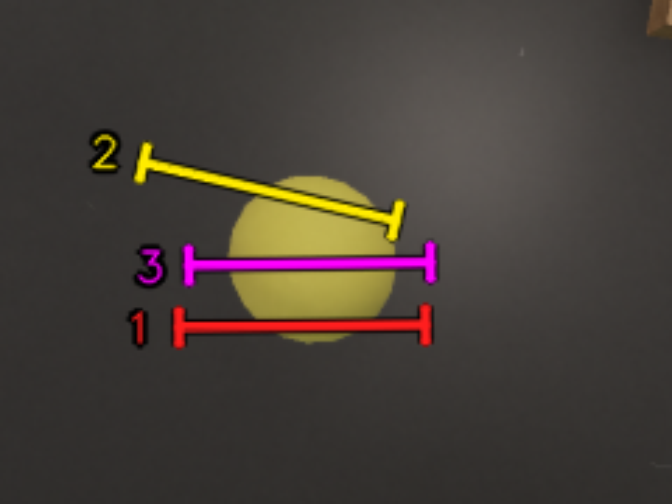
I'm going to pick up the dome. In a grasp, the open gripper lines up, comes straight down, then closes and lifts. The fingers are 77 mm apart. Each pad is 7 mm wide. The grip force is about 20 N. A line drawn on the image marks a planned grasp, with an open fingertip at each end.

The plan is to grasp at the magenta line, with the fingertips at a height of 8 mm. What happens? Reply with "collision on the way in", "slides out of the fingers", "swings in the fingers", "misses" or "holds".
holds
